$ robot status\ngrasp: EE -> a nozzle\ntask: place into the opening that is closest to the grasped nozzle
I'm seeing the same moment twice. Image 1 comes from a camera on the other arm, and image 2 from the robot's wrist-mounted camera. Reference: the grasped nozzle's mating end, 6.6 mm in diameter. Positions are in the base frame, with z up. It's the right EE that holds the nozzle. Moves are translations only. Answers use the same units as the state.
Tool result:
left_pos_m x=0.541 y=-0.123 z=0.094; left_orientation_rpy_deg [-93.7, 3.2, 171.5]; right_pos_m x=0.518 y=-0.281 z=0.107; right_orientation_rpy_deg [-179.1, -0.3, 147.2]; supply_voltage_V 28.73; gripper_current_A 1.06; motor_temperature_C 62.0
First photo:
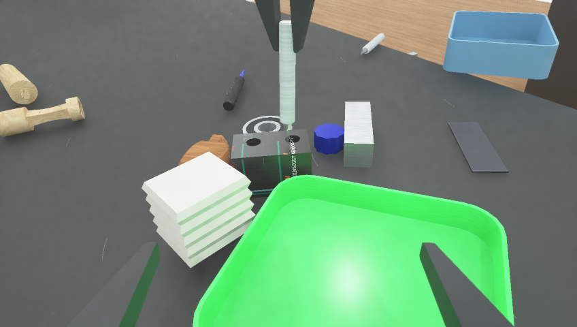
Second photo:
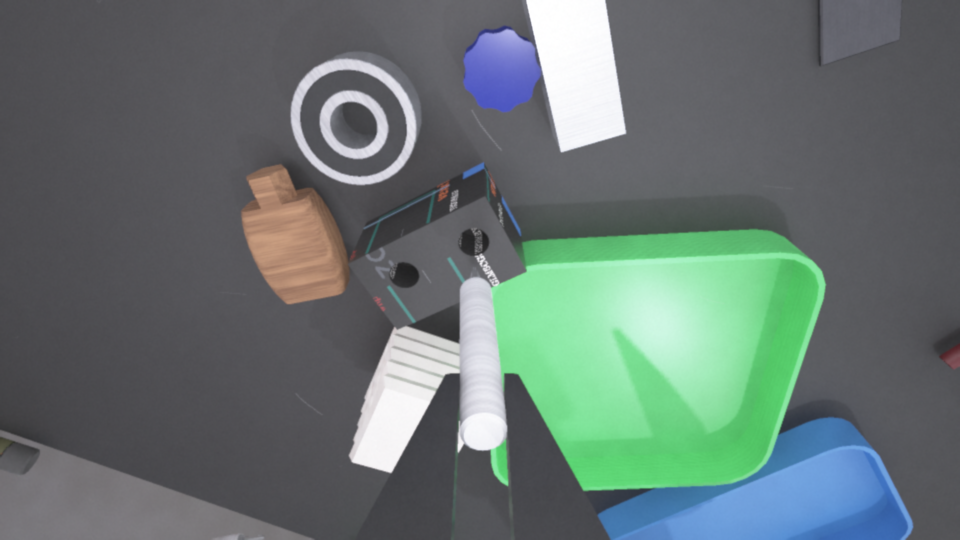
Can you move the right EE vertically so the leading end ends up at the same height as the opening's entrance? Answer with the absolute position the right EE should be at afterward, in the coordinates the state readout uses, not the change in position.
x=0.518 y=-0.281 z=0.105

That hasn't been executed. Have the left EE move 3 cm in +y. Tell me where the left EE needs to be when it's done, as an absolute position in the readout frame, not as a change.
x=0.541 y=-0.093 z=0.094
